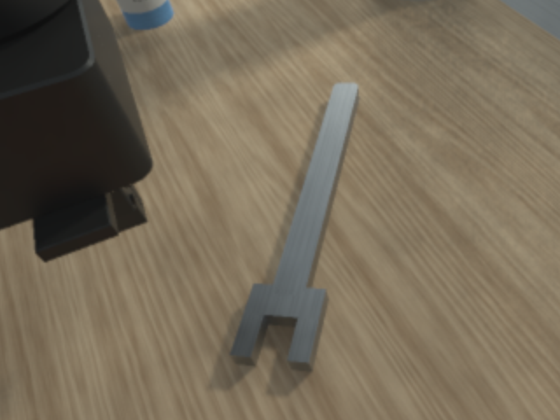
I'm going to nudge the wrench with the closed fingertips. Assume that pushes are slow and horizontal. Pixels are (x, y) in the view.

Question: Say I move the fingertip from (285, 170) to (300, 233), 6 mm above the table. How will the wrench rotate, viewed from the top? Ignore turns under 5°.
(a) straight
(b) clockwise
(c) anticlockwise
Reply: a
